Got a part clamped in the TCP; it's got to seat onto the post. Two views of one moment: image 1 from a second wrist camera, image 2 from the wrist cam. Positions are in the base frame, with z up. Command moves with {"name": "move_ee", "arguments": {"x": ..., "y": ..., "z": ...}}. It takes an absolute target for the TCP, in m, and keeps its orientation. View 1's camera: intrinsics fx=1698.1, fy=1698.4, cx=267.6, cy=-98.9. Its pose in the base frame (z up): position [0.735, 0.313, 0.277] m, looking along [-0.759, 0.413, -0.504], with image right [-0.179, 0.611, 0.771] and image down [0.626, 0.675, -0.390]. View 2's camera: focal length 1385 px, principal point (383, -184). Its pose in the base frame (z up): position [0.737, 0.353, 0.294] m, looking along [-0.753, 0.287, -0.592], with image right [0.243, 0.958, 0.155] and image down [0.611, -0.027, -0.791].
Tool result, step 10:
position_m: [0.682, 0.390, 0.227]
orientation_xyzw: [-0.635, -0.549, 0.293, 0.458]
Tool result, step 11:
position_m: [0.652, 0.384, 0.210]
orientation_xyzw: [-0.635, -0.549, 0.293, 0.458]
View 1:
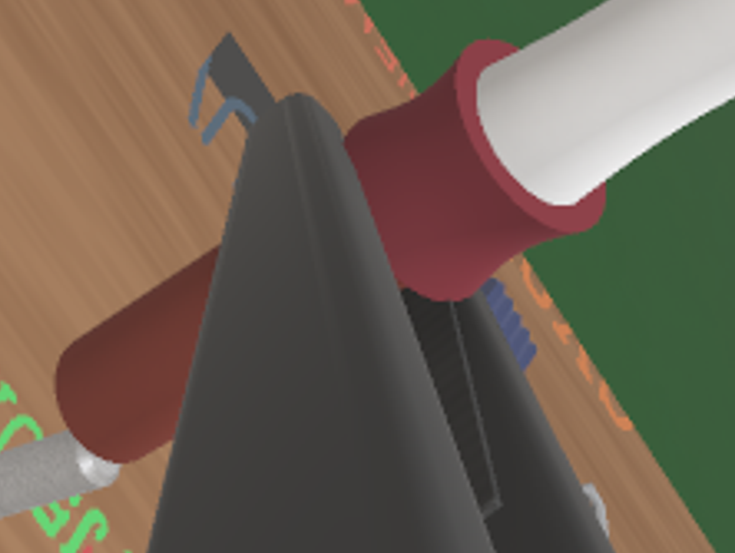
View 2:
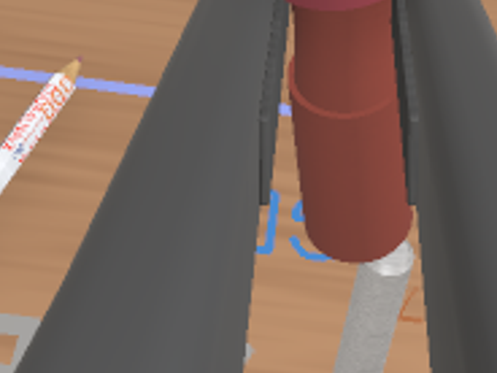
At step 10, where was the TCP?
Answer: [0.682, 0.390, 0.227]
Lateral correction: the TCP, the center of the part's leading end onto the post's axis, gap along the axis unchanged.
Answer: {"name": "move_ee", "arguments": {"x": 0.655, "y": 0.387, "z": 0.210}}
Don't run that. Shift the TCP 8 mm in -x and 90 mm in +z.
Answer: {"name": "move_ee", "arguments": {"x": 0.644, "y": 0.384, "z": 0.300}}
